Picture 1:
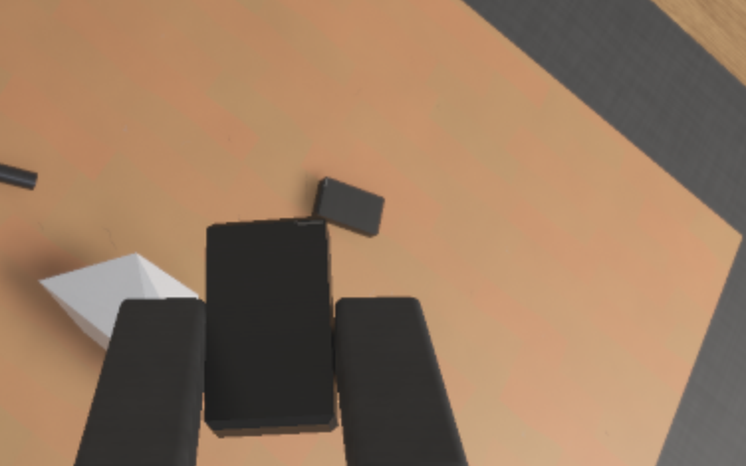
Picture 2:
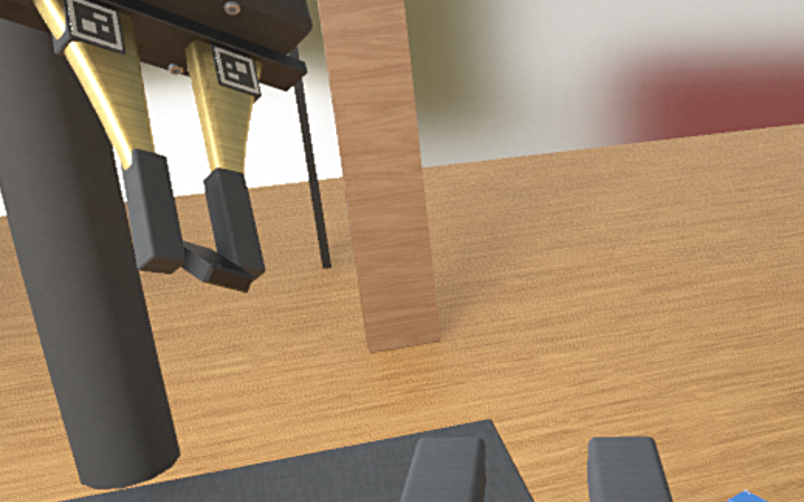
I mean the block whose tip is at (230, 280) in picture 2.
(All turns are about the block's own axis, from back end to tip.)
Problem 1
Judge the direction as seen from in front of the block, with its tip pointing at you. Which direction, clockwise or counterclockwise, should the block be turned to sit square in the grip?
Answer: Counterclockwise

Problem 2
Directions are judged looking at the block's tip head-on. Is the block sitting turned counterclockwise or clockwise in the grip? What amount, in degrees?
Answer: Clockwise, 8°

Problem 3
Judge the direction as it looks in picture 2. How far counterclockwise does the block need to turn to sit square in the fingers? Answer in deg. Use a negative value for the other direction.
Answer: 8
